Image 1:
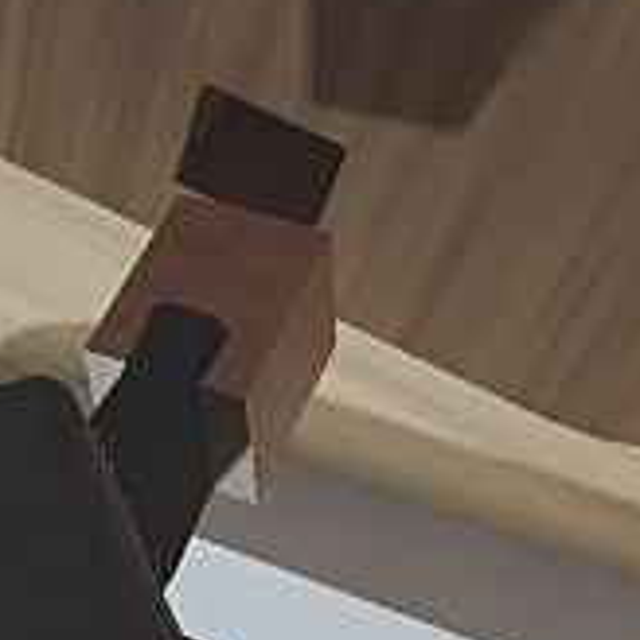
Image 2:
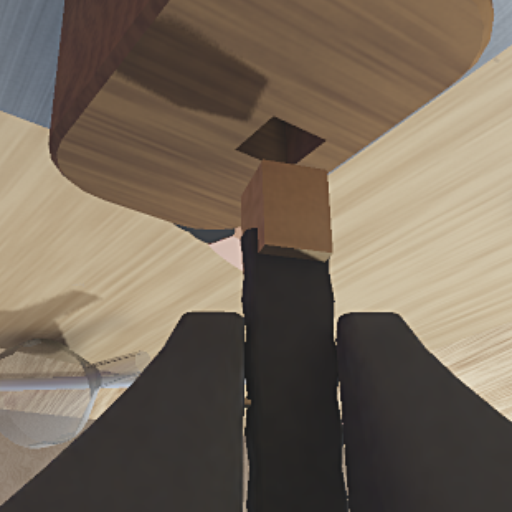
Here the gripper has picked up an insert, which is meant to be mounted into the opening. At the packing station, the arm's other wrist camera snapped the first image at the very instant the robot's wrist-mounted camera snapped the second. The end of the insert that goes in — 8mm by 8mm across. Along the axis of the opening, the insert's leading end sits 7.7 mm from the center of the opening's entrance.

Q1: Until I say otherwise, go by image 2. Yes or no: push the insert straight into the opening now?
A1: No. Roll the insert 17° clockwise, as seen from its back end. Shift the insert 0.35 cm farther from the camera. Then slide it straight in.
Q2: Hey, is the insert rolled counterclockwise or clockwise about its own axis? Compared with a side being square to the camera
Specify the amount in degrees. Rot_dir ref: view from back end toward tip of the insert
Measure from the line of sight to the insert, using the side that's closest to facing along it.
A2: 22° clockwise
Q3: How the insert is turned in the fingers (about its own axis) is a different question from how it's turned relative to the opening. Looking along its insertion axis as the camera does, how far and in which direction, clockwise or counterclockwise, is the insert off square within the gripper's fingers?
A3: It's 18° clockwise off square in the fingers.
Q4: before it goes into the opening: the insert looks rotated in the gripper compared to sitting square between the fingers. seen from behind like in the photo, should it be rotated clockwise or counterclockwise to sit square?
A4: counterclockwise
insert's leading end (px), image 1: x=261, y=265
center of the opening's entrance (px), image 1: x=257, y=165
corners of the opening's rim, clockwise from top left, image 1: x=202, y=81, x=348, y=148, x=308, y=245, x=173, y=180
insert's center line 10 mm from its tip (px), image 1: x=177, y=416
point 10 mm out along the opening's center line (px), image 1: x=181, y=294
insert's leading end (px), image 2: x=282, y=181
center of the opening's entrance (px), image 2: x=280, y=145
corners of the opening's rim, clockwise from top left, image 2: x=234, y=149, x=273, y=115, x=326, y=140, x=286, y=171
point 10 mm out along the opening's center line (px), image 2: x=281, y=214
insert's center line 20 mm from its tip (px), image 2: x=290, y=341
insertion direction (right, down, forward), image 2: [0.00, -0.94, 0.35]
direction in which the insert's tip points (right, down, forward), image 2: [-0.03, -0.94, 0.33]
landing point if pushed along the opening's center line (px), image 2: x=282, y=127
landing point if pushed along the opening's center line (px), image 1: x=316, y=165
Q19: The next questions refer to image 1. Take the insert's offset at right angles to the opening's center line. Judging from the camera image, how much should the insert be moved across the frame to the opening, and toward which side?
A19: 2.7 mm toward the left
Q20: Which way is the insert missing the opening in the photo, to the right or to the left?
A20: It's missing it to the right.
